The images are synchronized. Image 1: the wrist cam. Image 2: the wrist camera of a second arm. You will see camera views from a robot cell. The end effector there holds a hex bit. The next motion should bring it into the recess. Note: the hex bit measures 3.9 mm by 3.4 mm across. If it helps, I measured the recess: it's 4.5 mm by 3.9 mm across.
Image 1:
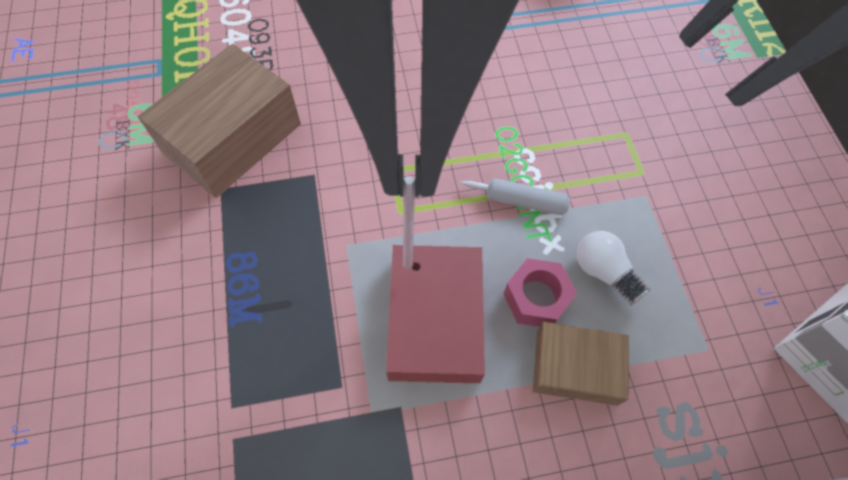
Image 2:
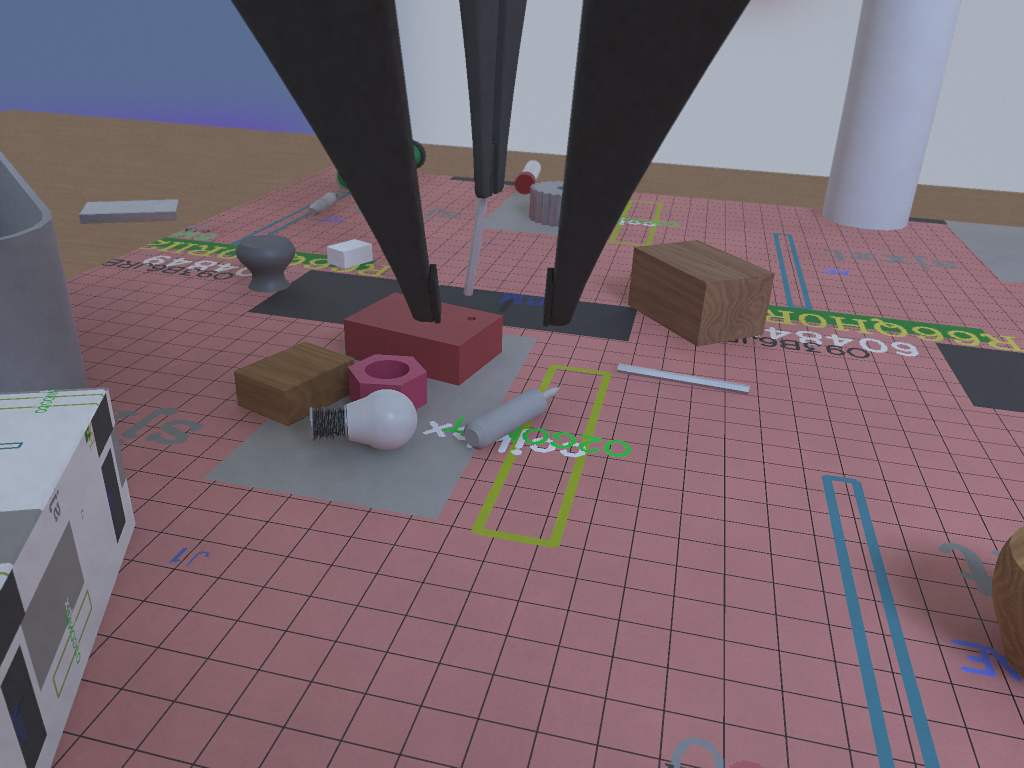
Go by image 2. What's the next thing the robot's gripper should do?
Tilt the hex bit's rear end 8° left and 5° away from the camera, pivoting on its lower end. Shift the hex bit 0.2 cm right and 0.5 cm towards the camera. Then slide it straight in.
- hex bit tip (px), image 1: x=407, y=265
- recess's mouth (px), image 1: x=416, y=266
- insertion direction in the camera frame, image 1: [-0.02, 0.43, 0.90]
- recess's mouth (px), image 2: x=471, y=318
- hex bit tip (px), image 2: x=467, y=294
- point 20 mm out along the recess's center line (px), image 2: x=472, y=273
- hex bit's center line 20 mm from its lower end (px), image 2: x=475, y=250
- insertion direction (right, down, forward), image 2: [-0.04, 0.90, 0.44]
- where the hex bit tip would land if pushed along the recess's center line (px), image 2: x=467, y=314
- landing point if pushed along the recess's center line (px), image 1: x=407, y=274

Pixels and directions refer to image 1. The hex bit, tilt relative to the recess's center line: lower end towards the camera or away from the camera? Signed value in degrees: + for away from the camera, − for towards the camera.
-9
